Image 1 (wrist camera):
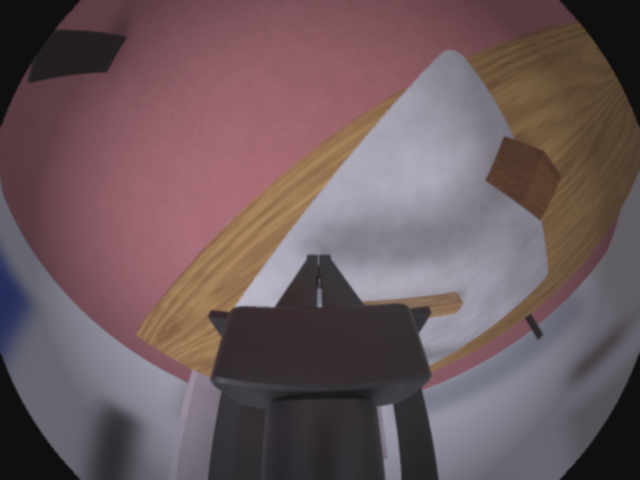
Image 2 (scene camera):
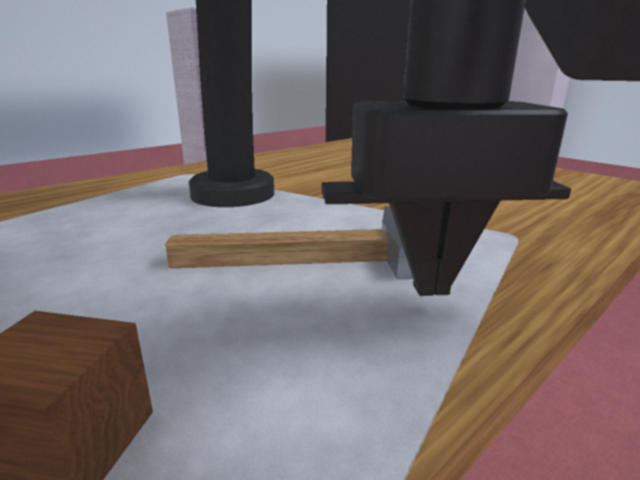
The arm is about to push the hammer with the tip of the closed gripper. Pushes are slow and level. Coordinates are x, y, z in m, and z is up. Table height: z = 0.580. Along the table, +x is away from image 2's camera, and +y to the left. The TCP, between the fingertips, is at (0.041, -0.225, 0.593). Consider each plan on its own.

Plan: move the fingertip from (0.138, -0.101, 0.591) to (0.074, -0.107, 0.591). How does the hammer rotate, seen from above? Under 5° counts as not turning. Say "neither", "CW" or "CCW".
CCW

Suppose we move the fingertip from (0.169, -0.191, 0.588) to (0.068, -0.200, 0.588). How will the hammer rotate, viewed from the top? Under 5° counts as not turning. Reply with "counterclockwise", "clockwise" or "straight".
counterclockwise

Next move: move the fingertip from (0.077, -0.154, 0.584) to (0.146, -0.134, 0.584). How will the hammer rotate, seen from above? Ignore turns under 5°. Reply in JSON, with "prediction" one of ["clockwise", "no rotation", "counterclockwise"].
{"prediction": "clockwise"}

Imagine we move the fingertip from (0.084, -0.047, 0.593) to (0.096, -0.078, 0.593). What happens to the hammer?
It slides along with almost no turn.

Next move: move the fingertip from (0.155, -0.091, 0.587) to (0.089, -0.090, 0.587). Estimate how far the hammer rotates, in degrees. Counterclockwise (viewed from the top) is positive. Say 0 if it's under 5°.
16

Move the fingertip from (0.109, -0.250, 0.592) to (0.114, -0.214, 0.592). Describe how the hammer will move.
It slides along with almost no turn.

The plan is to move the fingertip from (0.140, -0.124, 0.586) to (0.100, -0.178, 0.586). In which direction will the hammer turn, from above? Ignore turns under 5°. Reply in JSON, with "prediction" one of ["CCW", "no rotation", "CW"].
{"prediction": "CCW"}
